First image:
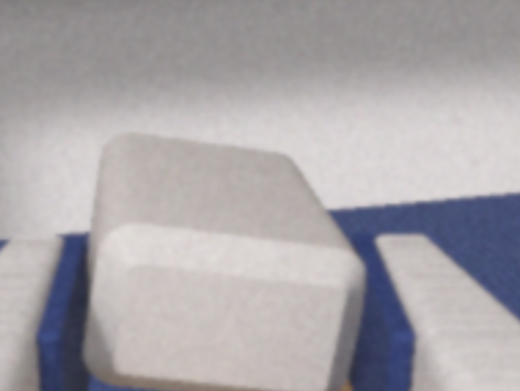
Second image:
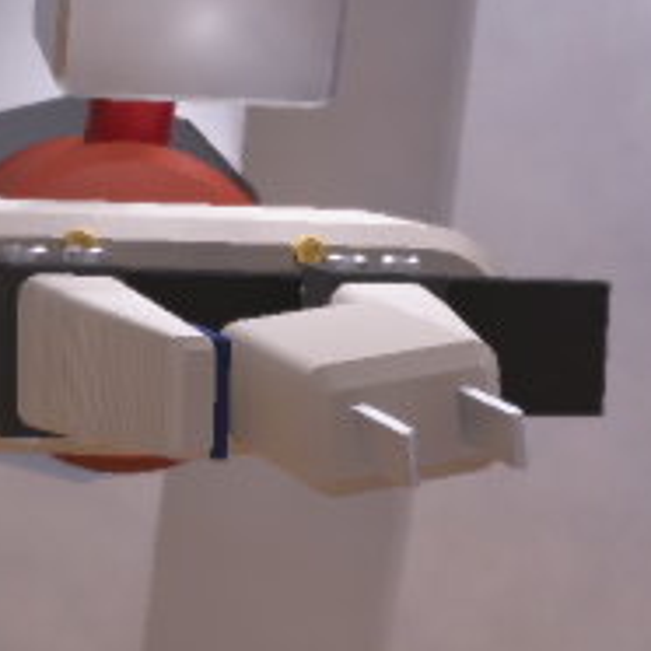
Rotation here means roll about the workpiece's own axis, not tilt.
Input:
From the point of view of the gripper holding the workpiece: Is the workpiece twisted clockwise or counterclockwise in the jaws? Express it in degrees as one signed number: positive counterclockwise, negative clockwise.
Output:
-9.4
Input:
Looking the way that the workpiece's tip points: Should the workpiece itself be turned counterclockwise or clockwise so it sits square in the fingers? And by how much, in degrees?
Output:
9.4° counterclockwise
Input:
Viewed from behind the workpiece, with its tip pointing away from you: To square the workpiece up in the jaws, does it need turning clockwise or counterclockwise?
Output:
counterclockwise
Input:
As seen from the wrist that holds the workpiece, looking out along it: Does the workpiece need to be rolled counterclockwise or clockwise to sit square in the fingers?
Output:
counterclockwise
